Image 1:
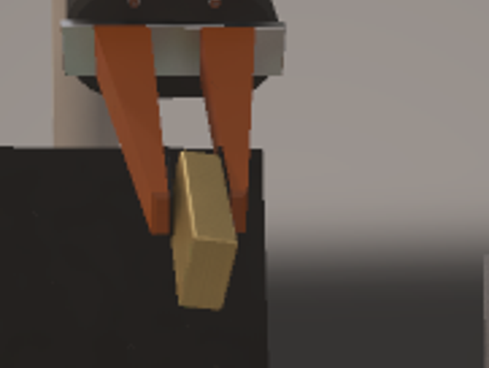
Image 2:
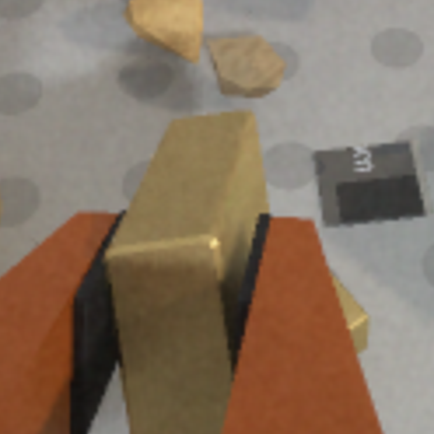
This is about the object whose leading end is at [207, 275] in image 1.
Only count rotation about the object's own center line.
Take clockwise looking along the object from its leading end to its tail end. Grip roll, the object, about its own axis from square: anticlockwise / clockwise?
clockwise

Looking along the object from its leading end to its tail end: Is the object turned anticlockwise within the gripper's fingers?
no

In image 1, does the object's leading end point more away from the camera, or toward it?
toward
